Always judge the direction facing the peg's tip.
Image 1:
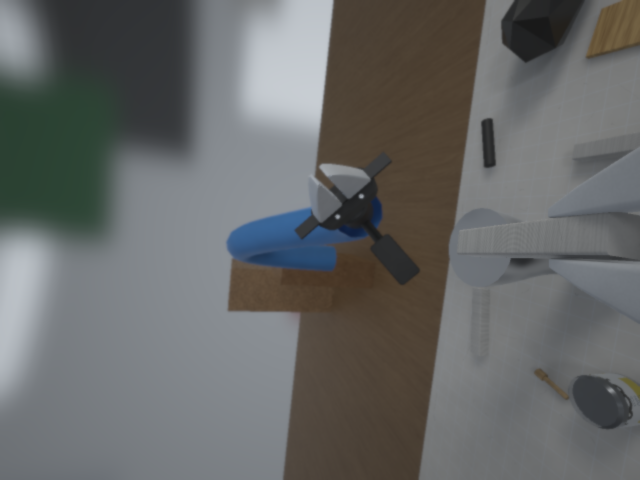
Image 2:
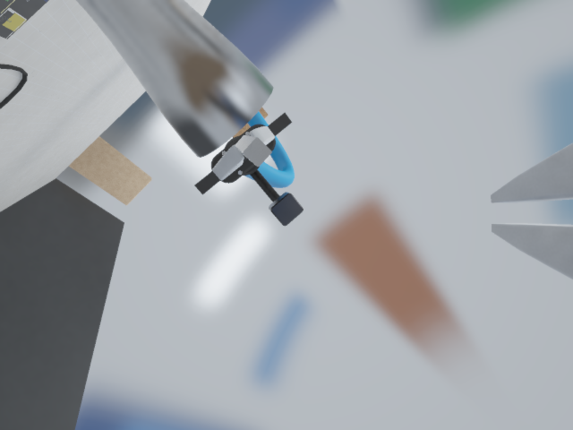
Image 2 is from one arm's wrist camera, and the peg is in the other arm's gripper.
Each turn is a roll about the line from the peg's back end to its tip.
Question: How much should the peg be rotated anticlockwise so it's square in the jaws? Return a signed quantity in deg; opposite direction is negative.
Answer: -9
